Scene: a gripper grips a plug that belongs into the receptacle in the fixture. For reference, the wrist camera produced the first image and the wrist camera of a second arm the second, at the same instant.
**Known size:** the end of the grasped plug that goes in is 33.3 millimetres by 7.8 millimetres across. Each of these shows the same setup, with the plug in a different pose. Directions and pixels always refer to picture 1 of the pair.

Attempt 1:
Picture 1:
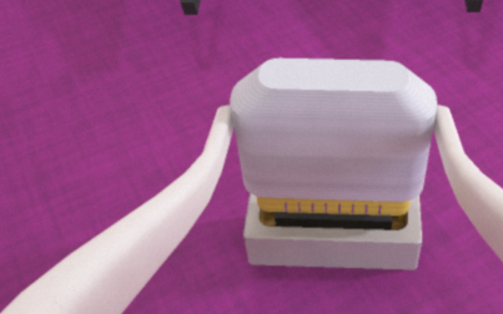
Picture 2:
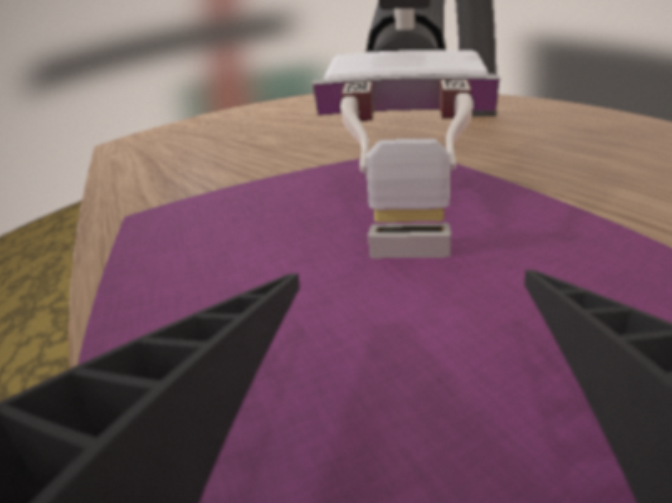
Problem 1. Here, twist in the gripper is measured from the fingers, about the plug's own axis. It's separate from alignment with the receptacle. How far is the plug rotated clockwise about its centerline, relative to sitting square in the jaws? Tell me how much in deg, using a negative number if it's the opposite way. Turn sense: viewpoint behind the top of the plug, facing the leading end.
2.1

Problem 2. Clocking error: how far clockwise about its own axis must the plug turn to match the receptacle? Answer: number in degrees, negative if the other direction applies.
0.0

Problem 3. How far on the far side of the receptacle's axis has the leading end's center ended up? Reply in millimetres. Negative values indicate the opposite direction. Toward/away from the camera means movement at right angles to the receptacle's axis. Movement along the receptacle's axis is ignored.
0

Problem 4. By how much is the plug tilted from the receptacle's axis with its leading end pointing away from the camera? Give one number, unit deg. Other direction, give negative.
0.0
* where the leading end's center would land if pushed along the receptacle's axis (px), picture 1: [333, 213]
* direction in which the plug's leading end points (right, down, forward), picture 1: [0.00, 0.68, 0.73]
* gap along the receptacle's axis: 5 mm

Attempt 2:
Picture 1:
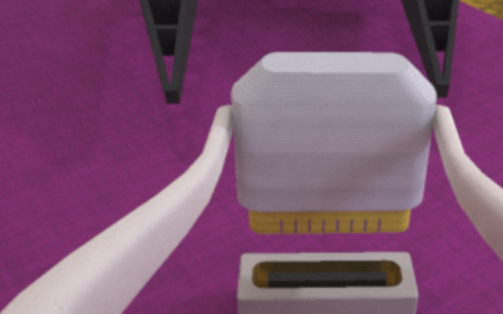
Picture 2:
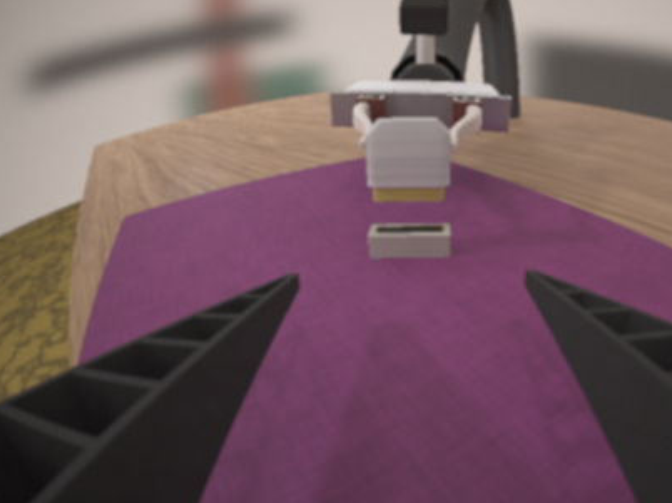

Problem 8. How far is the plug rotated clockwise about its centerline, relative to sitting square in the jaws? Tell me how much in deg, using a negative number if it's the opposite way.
-3.1

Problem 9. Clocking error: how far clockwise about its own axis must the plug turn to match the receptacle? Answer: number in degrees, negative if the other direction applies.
0.0

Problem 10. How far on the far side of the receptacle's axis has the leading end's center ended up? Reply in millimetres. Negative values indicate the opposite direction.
0

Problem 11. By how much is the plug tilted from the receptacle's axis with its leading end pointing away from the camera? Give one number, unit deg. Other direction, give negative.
-0.3
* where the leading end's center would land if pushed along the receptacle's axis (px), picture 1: [326, 273]
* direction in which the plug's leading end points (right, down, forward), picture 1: [-0.03, 0.85, 0.53]
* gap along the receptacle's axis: 16 mm

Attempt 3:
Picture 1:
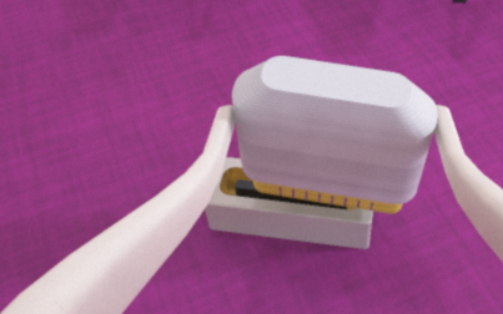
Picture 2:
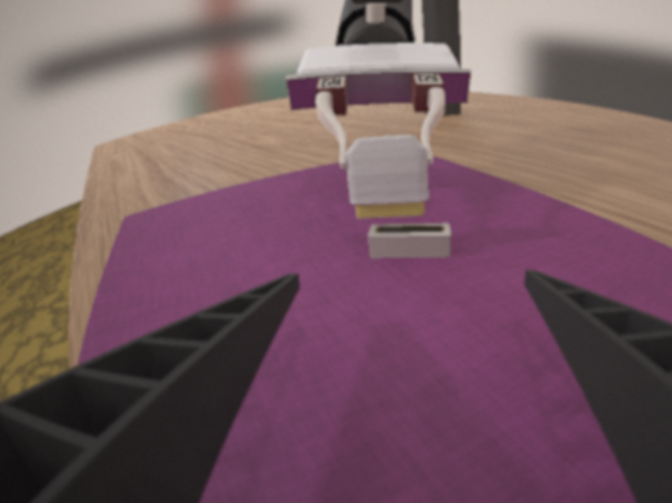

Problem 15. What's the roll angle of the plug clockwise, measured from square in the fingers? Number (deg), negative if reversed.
9.3

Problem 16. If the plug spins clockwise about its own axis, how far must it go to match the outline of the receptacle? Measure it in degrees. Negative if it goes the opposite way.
-1.4

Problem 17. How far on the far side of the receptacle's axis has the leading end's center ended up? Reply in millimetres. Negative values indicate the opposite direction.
-5

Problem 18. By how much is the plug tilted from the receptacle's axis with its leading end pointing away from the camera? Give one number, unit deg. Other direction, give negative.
4.3
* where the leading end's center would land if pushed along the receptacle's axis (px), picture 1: [328, 204]
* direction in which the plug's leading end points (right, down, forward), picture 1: [-0.04, 0.59, 0.80]
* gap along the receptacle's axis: 7 mm

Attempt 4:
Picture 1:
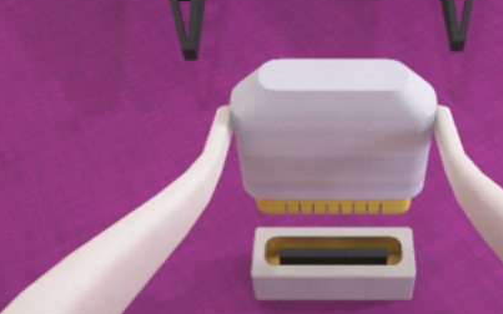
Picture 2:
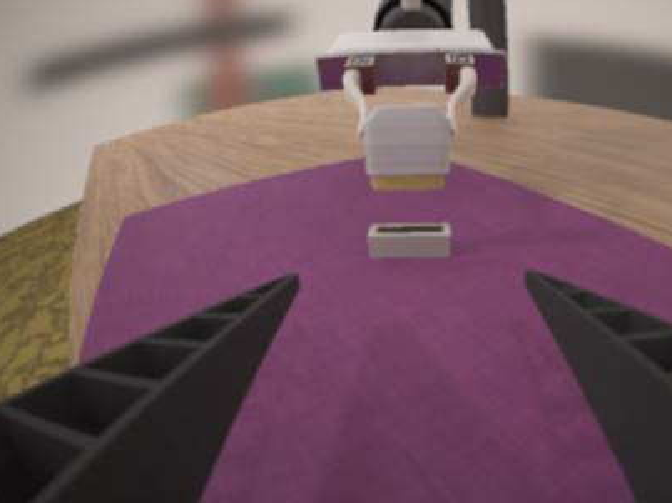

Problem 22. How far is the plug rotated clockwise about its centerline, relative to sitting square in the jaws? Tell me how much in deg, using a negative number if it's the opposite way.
0.0

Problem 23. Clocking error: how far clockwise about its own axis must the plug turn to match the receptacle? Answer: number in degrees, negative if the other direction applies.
0.0

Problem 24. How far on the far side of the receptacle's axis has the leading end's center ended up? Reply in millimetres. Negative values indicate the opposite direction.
0

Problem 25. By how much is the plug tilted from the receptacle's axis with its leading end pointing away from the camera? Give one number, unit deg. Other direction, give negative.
0.0
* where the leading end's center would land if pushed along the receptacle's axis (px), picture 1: [333, 250]
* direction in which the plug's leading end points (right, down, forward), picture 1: [0.00, 0.68, 0.73]
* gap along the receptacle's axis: 22 mm
